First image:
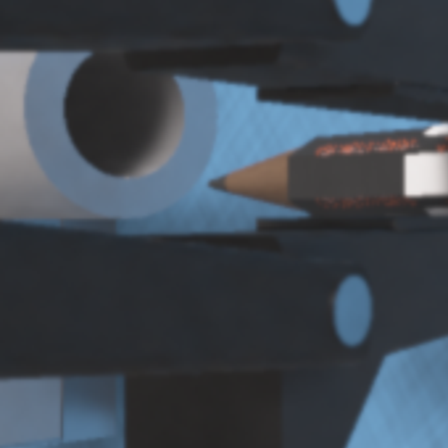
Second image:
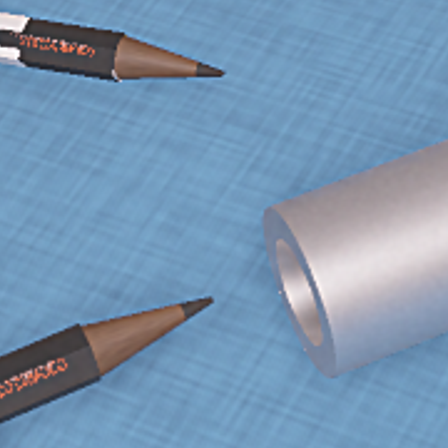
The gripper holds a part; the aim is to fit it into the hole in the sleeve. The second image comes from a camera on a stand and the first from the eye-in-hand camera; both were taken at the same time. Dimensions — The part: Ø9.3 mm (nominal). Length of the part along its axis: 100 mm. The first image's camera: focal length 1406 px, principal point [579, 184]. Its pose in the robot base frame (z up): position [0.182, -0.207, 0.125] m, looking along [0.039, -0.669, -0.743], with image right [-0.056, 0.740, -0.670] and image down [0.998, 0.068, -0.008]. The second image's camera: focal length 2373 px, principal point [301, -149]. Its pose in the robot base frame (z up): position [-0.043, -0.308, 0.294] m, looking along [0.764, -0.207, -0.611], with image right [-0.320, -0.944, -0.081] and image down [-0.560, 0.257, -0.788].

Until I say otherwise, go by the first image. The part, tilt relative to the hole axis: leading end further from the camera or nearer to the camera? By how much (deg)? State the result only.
2° nearer

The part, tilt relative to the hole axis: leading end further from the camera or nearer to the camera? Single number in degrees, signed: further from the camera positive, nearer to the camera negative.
-2

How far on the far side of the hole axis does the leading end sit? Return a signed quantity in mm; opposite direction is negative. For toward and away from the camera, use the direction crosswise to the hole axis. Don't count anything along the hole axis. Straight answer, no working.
4

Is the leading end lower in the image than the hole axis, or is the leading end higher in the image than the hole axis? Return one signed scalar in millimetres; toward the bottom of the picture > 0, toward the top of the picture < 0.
9

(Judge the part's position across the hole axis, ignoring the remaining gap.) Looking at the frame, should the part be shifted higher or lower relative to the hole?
Higher

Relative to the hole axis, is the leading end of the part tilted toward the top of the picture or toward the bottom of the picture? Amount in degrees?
1° down
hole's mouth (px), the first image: [126, 111]
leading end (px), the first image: [210, 184]
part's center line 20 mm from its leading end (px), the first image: [319, 178]
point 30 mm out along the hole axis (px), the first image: [273, 97]
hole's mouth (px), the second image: [298, 292]
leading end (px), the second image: [212, 299]
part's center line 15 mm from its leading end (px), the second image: [118, 339]
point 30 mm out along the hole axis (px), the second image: [104, 368]
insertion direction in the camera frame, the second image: [0.91, -0.30, 0.27]
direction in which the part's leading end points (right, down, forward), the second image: [0.90, -0.34, 0.26]
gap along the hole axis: 10 mm
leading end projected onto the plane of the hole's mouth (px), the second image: [277, 274]
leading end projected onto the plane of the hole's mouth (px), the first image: [163, 185]

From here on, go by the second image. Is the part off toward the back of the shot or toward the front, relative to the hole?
Toward the back

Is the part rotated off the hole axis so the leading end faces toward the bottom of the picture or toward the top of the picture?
up
